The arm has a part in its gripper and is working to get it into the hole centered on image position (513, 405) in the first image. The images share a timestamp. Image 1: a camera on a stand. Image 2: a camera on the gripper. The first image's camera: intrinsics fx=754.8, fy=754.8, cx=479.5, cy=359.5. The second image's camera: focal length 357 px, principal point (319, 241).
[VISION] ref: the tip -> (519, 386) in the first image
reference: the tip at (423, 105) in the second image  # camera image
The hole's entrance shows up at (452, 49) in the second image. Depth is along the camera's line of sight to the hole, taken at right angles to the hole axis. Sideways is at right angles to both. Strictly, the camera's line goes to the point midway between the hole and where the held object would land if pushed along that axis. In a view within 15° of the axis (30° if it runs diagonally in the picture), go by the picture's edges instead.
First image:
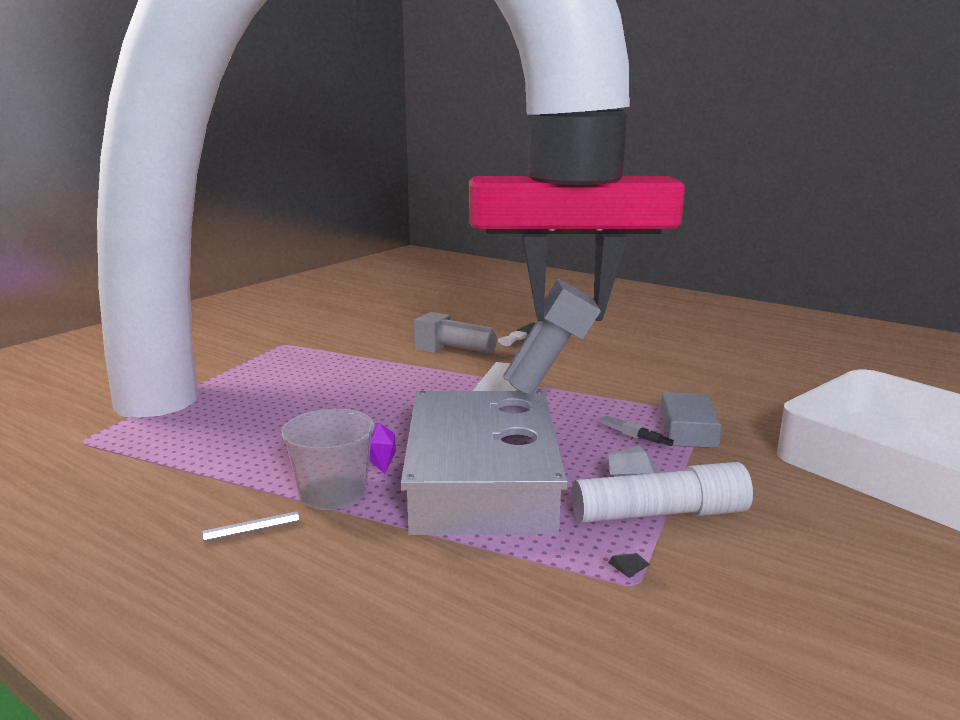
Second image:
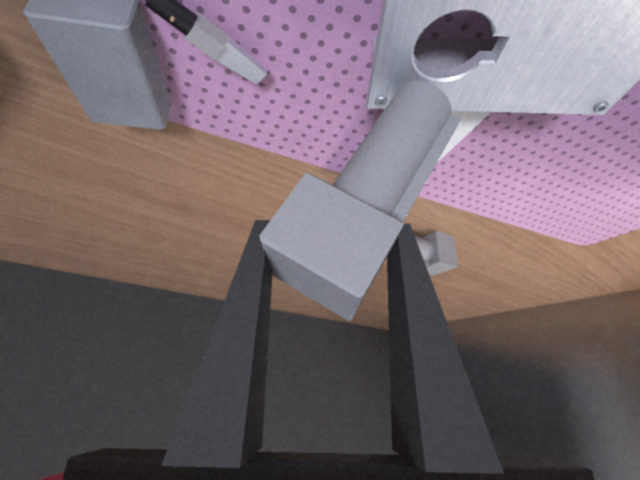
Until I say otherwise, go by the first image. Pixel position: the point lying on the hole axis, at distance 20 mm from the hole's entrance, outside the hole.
(514, 381)
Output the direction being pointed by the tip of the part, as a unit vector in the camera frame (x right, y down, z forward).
[-0.50, 0.82, 0.29]
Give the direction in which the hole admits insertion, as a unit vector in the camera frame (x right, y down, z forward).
[0.00, 0.94, 0.35]
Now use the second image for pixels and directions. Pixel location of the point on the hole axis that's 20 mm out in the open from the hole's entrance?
(460, 90)
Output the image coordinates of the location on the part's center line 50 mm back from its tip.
(364, 197)
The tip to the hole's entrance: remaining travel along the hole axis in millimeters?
7.9 mm
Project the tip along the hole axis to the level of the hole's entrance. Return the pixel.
(421, 90)
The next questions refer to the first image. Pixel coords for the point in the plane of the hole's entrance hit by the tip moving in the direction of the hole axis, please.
(519, 395)
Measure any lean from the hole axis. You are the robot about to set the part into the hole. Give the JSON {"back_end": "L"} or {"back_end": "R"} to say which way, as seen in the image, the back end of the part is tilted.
{"back_end": "R"}
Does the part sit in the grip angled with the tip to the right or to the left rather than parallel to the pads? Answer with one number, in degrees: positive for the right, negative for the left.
-30
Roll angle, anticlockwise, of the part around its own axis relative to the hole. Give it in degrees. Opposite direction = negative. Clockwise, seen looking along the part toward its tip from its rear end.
0
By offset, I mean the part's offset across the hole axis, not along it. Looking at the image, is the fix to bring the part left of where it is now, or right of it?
The fix is to bring it left.
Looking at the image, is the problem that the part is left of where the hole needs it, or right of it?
It's right of it.
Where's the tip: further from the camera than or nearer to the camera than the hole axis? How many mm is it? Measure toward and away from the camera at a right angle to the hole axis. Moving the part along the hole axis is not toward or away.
further, 19.7 mm
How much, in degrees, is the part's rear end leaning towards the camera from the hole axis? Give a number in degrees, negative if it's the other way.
-3
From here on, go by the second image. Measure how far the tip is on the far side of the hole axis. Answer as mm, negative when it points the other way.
+15.3
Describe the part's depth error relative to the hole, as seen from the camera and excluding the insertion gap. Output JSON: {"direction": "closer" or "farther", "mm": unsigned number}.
{"direction": "farther", "mm": 15.3}
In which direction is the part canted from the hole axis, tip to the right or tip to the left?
right
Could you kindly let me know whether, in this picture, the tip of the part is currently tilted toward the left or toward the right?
The tip is tilted toward the right.
